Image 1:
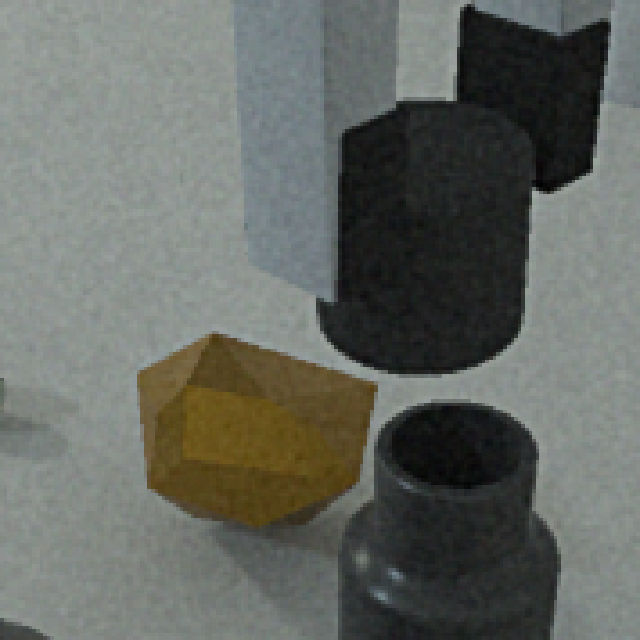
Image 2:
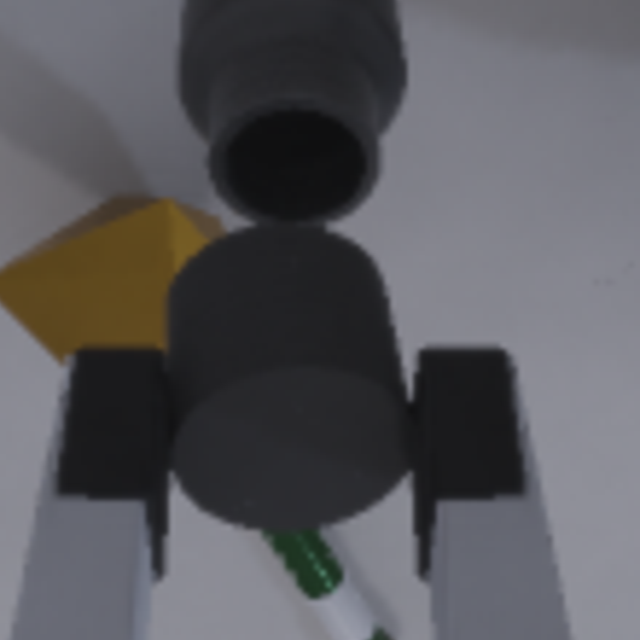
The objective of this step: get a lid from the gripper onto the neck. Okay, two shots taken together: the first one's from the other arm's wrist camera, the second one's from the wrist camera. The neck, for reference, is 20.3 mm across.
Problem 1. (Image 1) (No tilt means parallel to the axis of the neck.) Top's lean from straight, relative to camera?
4° toward the camera.

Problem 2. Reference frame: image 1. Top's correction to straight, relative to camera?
4° away from the camera.

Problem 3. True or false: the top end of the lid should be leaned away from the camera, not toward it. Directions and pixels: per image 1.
True

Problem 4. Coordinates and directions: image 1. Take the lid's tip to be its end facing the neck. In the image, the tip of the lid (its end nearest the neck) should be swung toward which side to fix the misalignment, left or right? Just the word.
left

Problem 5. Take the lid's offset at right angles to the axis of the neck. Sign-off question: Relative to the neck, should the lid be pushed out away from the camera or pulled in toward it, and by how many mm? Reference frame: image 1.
In toward the camera, 7.2 mm

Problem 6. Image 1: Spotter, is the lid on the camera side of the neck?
No

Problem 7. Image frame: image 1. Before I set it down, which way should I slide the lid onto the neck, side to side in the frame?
Right
